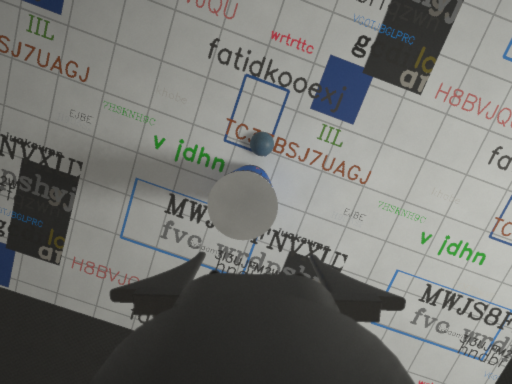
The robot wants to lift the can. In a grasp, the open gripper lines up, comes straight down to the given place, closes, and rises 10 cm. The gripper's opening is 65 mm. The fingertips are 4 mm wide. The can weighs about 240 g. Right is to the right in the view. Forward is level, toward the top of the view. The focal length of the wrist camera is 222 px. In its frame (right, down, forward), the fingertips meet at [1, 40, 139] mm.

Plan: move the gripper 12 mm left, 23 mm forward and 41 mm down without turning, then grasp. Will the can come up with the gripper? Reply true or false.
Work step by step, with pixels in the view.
Open fingertips: [202, 204] and [284, 206]
Their height above the table: 124 mm
Way in: clear.
The fingers overlap it by 10 mm from their tips.
Width at the pads: 52 mm
Once gripped, the pads press on it head-on.
Weight: about 240 g
Center of mass: [247, 192], 1 mm horizontally from the middle of where it's gripped
The pads can hold that.
Answer: true

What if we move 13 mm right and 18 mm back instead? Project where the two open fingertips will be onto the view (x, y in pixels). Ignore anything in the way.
[227, 281] and [328, 284]

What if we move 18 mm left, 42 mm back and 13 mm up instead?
[173, 329] and [281, 332]
